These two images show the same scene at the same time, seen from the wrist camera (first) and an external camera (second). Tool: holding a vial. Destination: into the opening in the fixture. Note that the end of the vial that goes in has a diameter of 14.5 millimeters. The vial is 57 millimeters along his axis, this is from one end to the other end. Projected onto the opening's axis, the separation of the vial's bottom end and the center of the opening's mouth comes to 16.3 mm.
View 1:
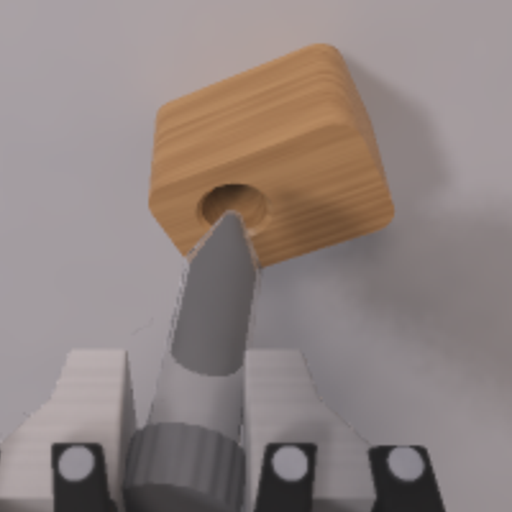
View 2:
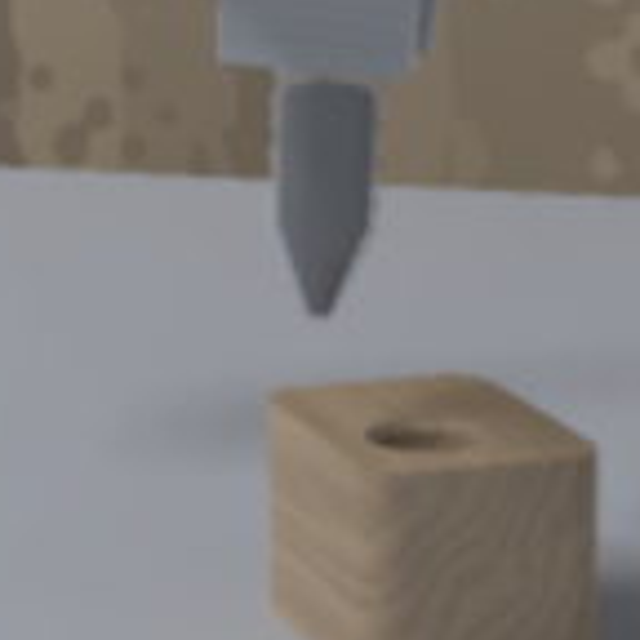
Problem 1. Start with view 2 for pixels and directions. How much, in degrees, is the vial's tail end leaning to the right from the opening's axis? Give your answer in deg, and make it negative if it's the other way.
3
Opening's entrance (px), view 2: (427, 435)
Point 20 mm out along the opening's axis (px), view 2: (427, 291)
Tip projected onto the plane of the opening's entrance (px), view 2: (319, 434)
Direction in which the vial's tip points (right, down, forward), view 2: [-0.01, 0.92, 0.38]
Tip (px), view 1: (233, 216)
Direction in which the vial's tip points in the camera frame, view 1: [0.16, -0.68, 0.71]
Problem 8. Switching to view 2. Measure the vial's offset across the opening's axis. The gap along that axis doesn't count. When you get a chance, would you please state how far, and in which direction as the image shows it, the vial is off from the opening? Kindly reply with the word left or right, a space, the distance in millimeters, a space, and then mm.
left 14.7 mm
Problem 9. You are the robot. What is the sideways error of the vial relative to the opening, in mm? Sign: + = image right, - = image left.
-14.7 mm
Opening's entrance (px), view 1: (234, 212)
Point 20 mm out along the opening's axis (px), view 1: (237, 280)
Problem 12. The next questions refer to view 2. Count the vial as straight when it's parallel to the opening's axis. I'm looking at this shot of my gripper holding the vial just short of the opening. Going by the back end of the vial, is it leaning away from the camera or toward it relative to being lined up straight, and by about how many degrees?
Toward the camera, 10°
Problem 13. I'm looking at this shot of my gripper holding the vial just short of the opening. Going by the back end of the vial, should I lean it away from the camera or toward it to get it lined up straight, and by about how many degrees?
Away from the camera, 10°
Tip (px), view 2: (318, 317)
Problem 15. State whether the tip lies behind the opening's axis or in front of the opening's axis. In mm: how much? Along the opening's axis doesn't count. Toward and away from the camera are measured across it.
0.6 mm behind
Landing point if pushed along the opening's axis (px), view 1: (231, 162)
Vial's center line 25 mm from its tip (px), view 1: (213, 323)
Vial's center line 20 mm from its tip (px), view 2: (325, 178)
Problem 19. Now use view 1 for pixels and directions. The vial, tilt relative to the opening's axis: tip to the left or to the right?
Right
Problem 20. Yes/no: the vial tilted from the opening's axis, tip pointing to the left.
No
